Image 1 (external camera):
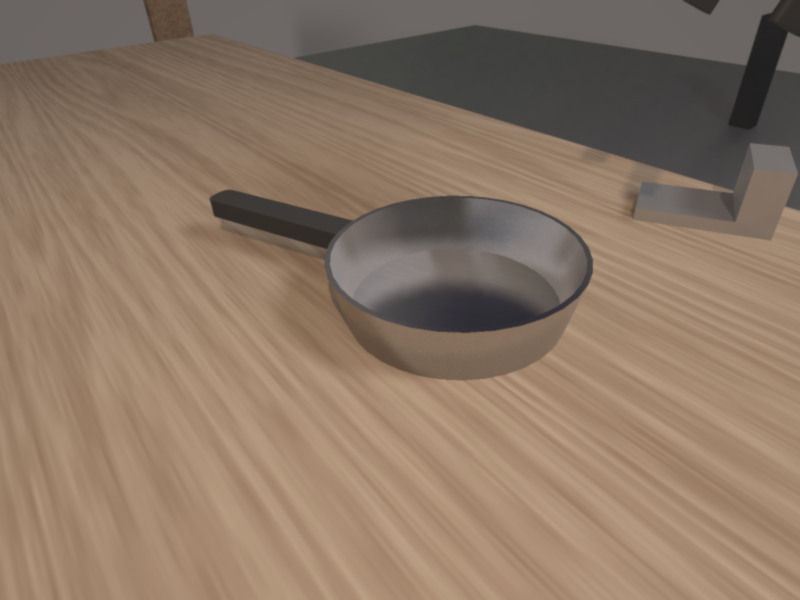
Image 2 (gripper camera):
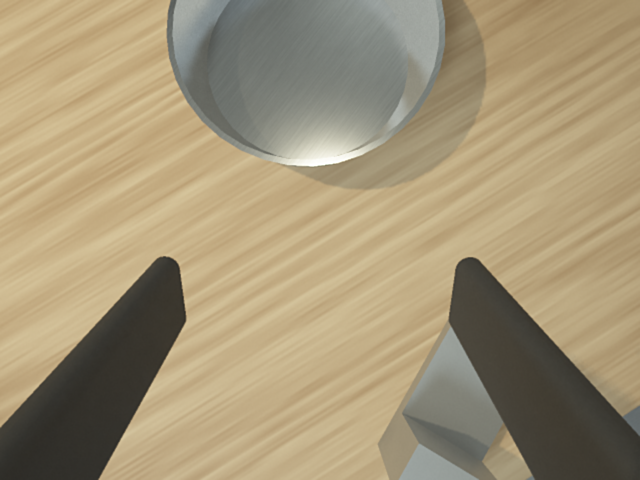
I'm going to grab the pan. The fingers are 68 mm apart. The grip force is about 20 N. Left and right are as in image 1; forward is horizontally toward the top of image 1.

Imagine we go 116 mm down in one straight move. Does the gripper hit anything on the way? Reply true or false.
false
